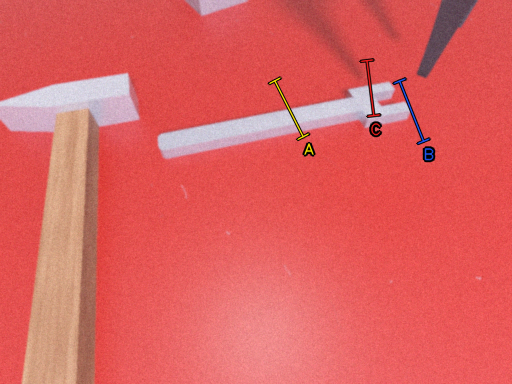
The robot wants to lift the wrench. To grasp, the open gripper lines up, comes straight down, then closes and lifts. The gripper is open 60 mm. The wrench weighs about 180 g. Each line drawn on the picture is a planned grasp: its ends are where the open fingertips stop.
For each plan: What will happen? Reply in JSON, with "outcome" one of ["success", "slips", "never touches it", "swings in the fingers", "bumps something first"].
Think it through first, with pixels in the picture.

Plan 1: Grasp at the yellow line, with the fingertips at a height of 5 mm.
Open fingertips: (274, 80) and (303, 136)
Way in: clear.
The fingers overlap it by 3 mm from their tips.
Width at the pads: 13 mm
Once gripped, the pads press on it head-on.
Weight: about 180 g
Center of mass: (296, 120), 2 mm horizontally from the middle of where it's gripped
The pads can hold that.
Answer: {"outcome": "success"}
